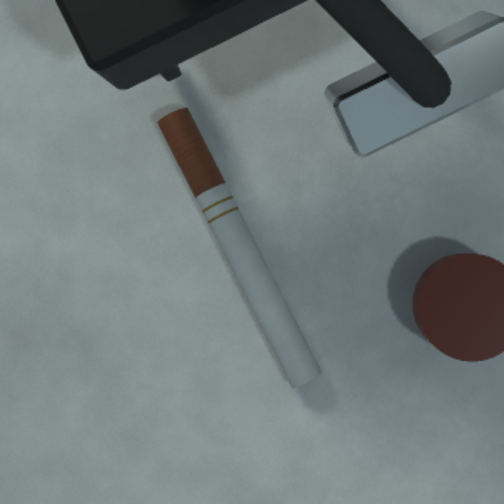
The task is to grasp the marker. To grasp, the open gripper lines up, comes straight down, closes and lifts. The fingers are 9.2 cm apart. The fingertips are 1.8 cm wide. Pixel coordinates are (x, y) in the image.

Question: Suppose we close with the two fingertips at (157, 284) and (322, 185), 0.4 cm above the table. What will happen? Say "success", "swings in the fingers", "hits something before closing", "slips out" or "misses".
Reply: success
